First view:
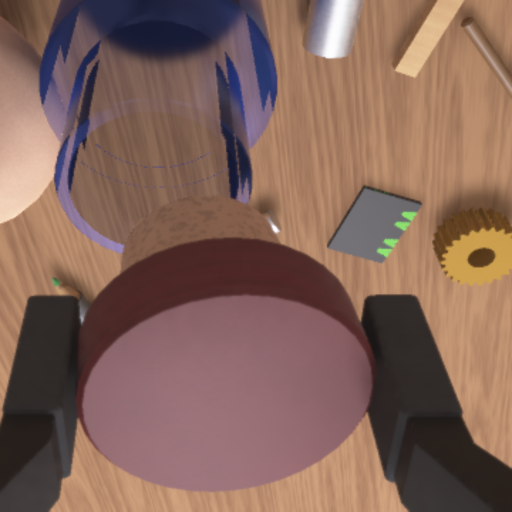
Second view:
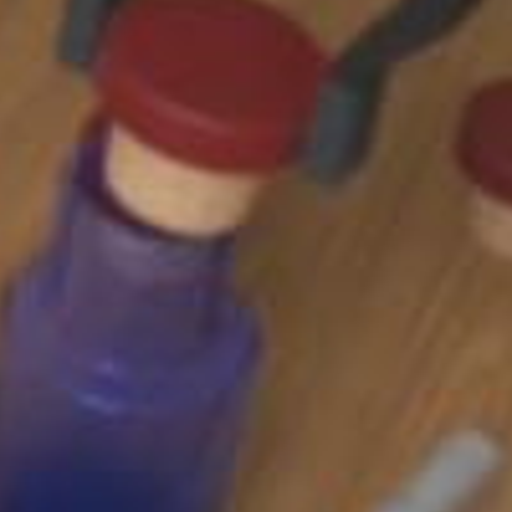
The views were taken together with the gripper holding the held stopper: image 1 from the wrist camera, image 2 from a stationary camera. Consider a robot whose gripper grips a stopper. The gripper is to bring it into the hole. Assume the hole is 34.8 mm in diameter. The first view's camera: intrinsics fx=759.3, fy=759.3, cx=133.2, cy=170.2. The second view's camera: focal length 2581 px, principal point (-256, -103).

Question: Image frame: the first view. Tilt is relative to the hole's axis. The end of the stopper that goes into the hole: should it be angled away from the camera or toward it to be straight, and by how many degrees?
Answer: Toward the camera, 2°
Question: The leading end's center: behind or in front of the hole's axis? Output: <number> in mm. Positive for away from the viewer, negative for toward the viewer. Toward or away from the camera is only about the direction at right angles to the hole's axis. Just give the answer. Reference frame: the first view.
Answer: 8.8
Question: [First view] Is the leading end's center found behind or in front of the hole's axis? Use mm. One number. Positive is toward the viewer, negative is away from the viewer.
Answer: -8.8
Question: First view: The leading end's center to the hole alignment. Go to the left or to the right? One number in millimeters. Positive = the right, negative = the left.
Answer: -9.5
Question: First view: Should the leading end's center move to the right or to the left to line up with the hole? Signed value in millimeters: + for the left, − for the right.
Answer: 9.5
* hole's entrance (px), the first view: (152, 185)
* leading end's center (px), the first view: (200, 260)
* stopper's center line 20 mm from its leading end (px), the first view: (214, 334)
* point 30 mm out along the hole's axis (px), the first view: (147, 289)
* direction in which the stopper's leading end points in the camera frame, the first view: [-0.05, -0.54, 0.84]
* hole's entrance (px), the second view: (153, 187)
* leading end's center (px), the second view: (179, 181)
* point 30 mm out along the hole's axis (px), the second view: (171, 77)
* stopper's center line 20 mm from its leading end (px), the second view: (202, 109)
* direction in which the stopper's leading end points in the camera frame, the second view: [-0.14, 0.81, 0.57]
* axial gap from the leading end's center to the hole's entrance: 12.6 mm
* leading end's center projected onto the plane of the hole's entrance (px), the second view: (171, 227)
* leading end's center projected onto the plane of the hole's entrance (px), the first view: (198, 219)
